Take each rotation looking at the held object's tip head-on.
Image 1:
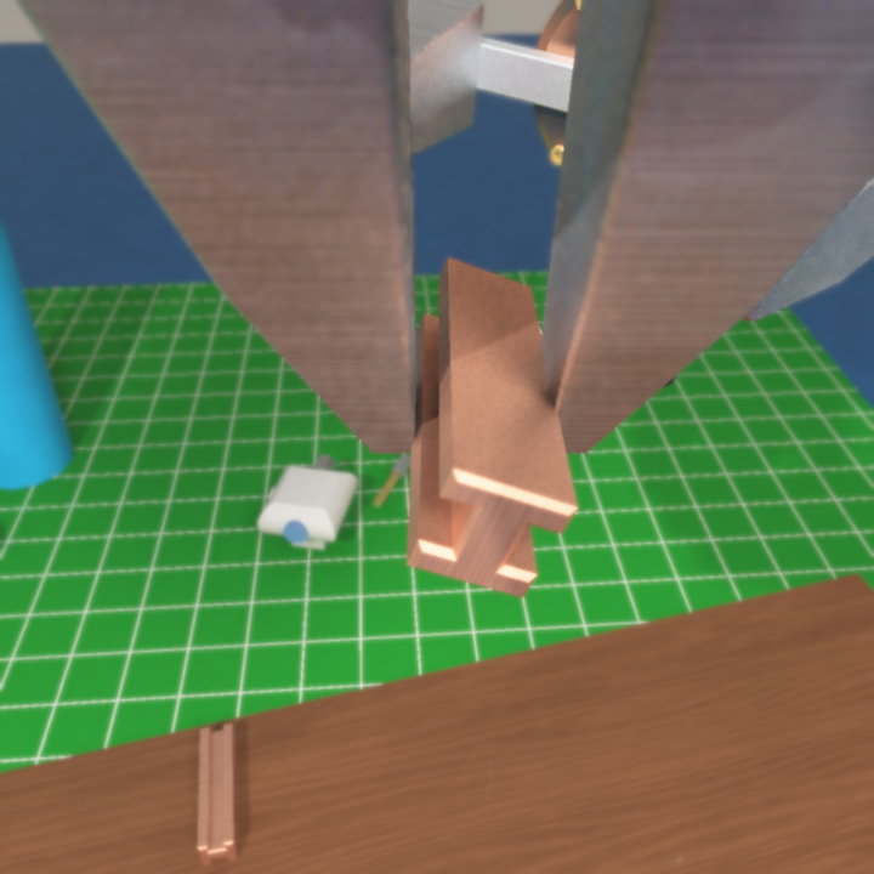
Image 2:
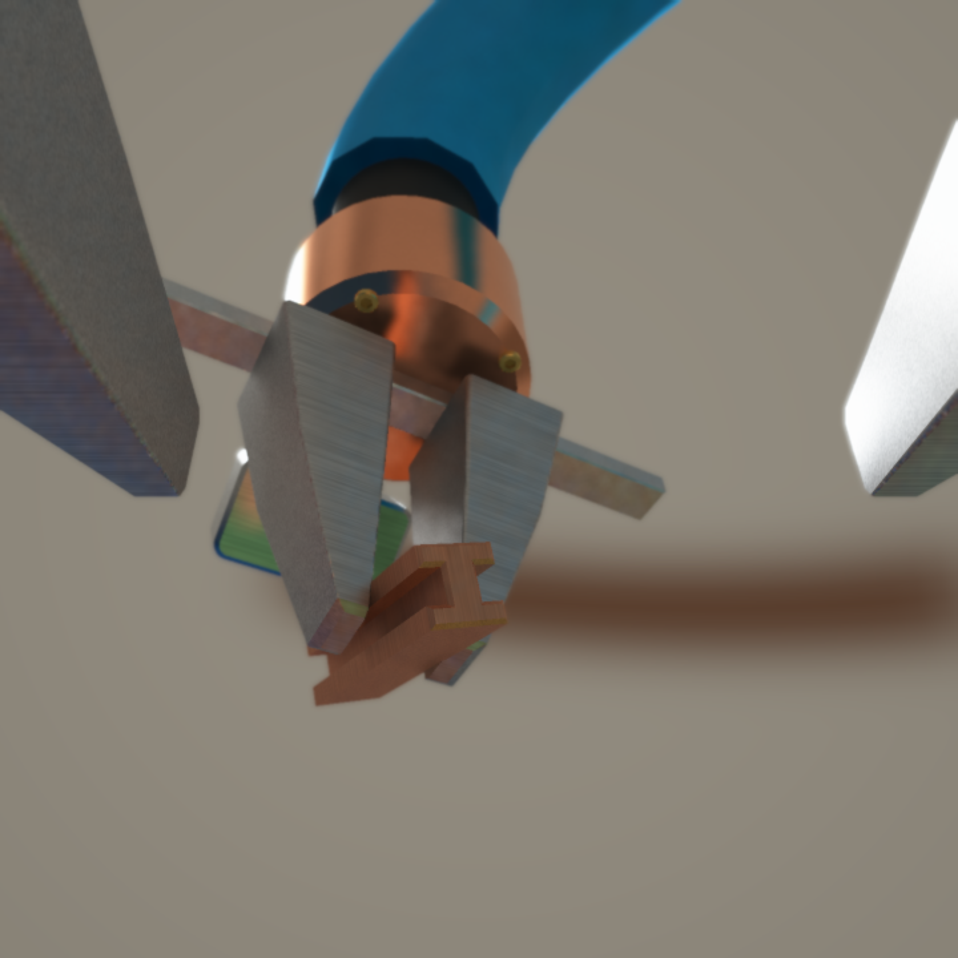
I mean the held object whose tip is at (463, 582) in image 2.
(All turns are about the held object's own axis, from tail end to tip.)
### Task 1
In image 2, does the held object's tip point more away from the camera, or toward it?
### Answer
Toward
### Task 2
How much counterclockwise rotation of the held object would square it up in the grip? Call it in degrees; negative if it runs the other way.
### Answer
-21
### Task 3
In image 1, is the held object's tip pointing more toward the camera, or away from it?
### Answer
Away
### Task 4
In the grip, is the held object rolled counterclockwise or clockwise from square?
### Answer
Counterclockwise
